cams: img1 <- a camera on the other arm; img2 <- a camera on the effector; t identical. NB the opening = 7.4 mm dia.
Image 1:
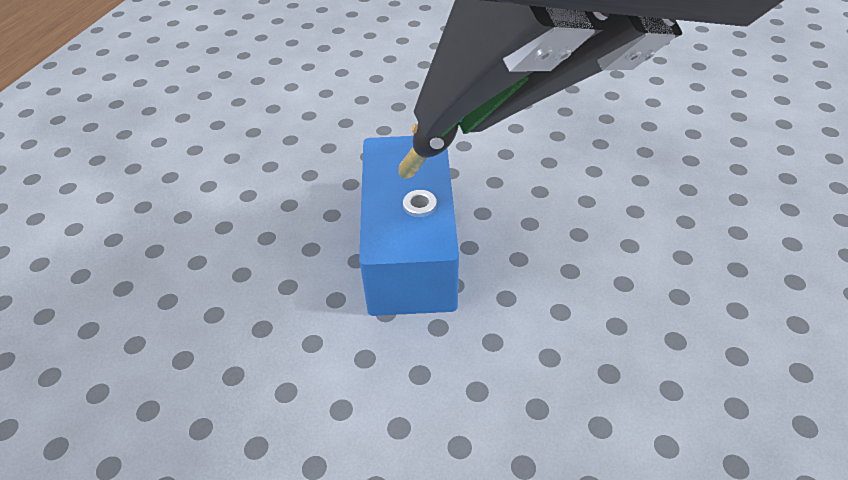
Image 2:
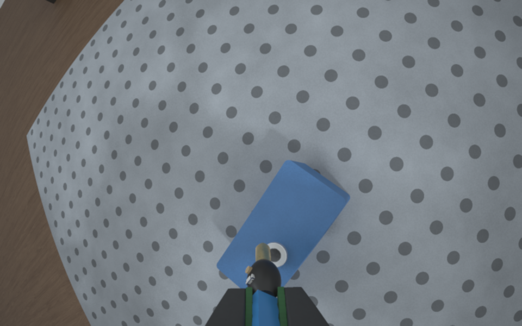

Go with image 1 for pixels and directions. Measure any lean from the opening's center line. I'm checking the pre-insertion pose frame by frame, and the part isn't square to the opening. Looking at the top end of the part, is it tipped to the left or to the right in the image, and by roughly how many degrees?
To the right, about 30°

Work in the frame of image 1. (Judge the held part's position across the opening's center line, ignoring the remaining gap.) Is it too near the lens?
No

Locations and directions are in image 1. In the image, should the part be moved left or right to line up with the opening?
Right

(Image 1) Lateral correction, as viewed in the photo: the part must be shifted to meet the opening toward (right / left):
Right

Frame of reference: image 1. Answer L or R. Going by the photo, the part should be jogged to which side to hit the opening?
R

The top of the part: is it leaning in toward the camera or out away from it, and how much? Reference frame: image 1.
In toward the camera, 7 degrees
